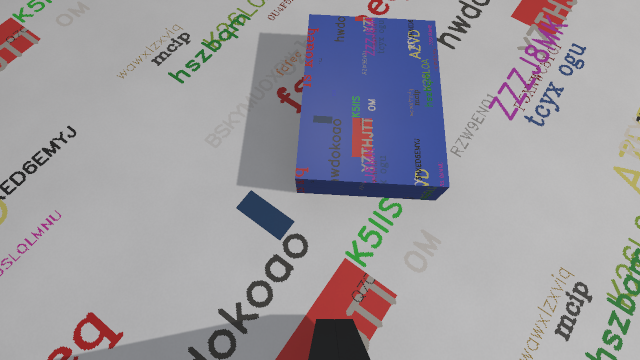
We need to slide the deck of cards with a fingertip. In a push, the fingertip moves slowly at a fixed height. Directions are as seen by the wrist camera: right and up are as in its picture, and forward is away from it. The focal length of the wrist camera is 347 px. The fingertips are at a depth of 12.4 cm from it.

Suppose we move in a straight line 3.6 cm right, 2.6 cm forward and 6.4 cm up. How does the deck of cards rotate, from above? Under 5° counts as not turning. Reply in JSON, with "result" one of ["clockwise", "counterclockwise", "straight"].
{"result": "counterclockwise"}
